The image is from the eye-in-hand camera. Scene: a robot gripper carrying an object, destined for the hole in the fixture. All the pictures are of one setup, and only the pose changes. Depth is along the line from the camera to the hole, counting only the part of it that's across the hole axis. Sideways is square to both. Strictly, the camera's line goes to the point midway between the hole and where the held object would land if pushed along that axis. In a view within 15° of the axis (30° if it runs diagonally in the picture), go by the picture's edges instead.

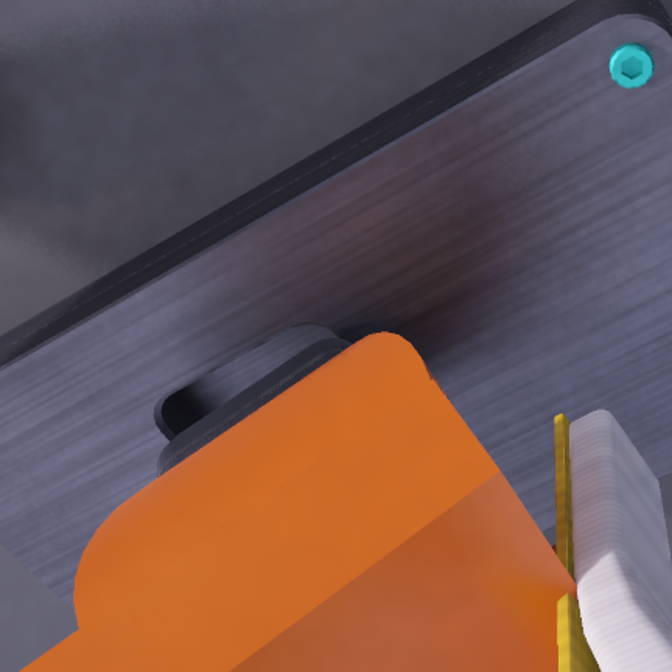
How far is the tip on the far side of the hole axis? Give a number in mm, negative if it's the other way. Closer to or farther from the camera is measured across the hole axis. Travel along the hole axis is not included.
-1
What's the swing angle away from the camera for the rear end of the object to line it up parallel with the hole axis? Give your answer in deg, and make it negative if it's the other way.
+19
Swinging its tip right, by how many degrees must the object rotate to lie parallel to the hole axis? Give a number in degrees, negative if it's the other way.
+16
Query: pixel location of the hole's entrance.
(272, 413)

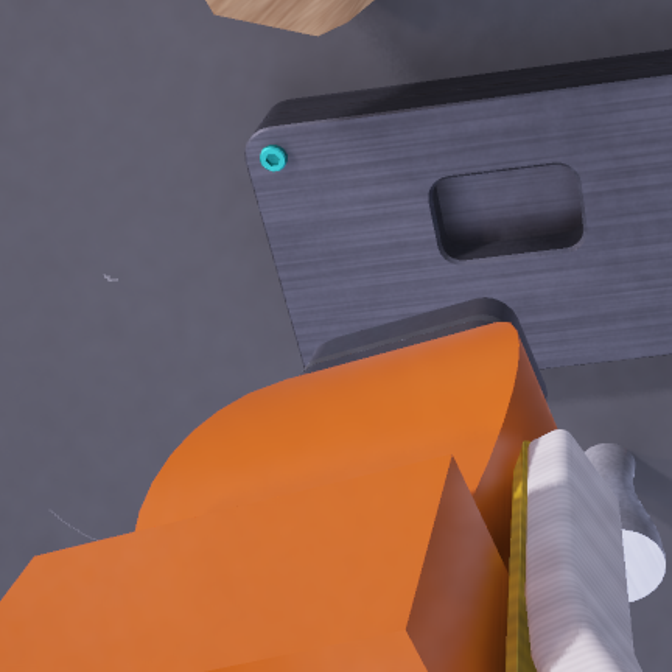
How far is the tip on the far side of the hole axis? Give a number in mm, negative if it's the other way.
-10
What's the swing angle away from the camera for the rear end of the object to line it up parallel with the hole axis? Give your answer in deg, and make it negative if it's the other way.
+1
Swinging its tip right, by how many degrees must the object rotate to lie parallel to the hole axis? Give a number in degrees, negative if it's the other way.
-5
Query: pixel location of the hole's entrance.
(508, 215)

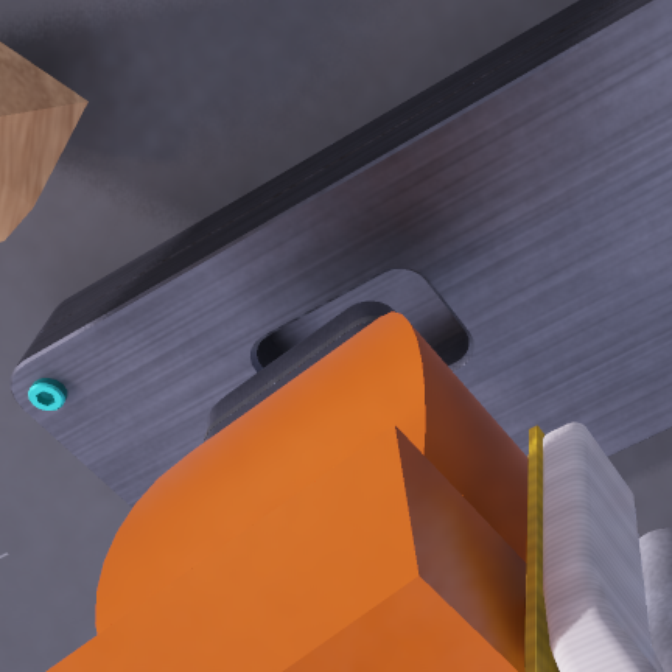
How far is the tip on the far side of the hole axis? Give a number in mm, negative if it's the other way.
-3
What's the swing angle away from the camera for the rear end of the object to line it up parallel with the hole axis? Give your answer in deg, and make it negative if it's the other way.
+9
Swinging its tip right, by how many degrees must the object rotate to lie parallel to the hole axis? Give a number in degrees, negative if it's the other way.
+9
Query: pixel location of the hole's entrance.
(362, 352)

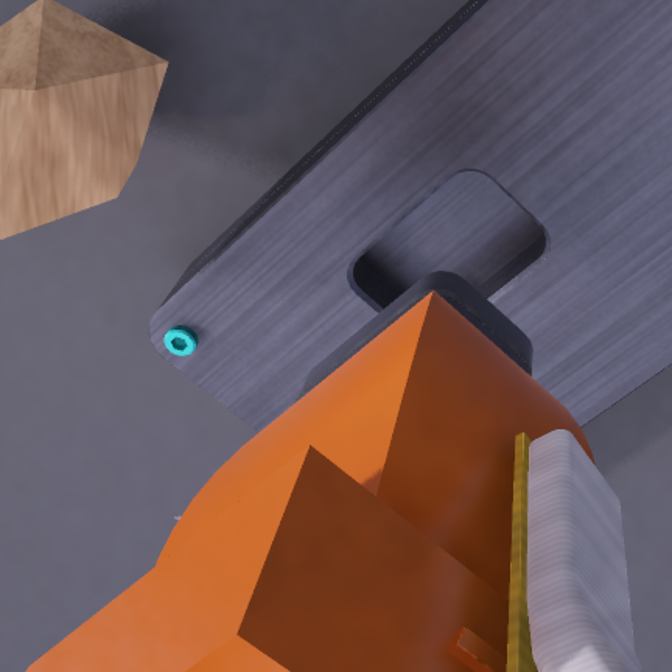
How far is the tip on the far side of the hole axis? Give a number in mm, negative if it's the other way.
0
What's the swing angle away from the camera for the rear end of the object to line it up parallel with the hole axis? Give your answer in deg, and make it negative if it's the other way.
0
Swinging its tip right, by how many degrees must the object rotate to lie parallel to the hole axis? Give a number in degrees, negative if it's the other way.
0
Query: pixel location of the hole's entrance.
(447, 260)

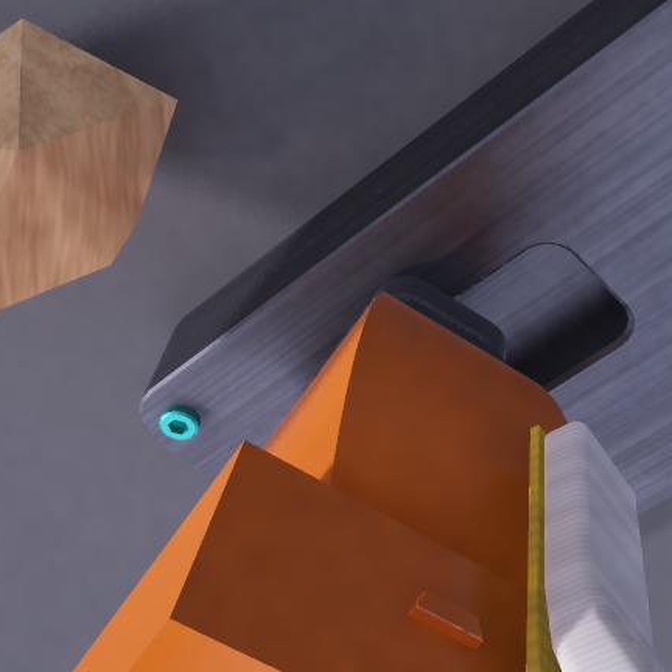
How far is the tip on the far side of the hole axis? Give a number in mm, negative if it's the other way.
+5
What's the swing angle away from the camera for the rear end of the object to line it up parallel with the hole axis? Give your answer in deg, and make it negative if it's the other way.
+6
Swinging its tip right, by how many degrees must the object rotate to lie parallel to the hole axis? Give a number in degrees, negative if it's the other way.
-2
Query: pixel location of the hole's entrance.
(510, 341)

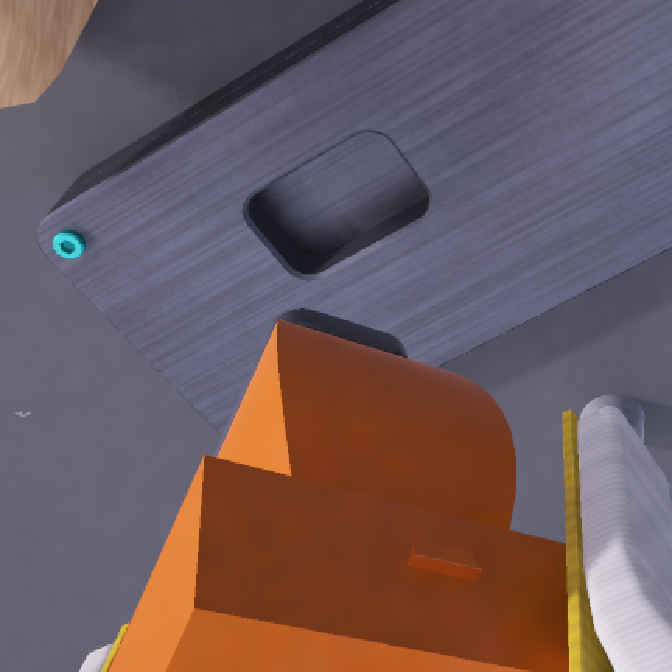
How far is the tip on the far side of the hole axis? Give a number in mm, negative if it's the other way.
+3
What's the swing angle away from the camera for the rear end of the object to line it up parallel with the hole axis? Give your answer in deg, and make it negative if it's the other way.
+12
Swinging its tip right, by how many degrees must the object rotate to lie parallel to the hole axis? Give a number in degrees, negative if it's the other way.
+10
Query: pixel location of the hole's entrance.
(338, 208)

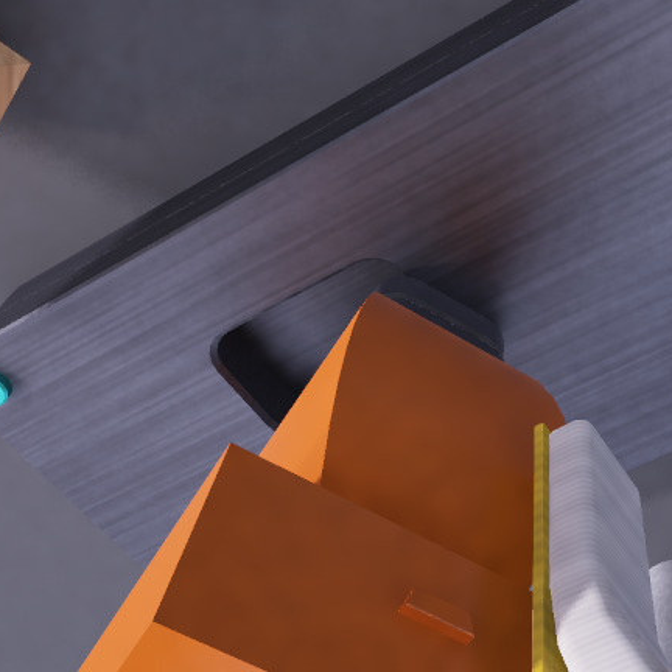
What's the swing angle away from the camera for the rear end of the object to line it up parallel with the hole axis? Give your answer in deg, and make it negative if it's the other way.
+3
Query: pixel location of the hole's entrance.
(333, 352)

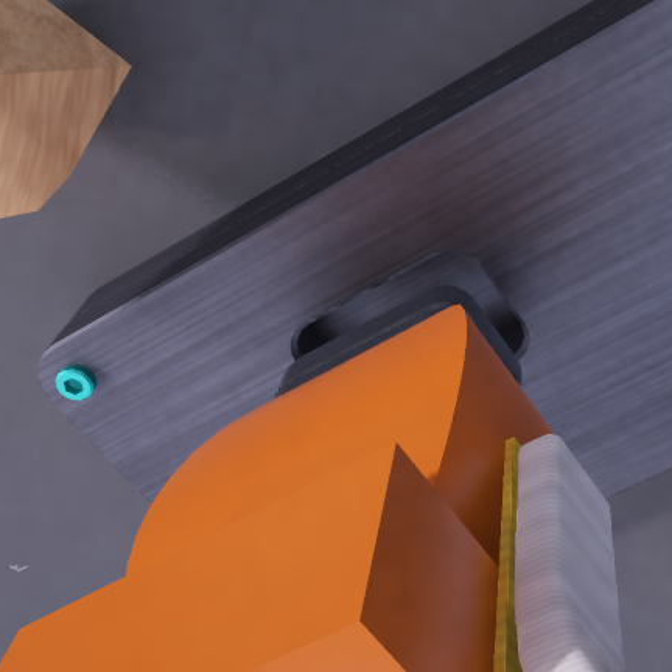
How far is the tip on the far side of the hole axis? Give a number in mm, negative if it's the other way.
0
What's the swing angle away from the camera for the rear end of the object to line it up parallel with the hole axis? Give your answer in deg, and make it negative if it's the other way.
0
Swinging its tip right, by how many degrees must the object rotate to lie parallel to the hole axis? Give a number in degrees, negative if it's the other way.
0
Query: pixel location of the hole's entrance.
(409, 343)
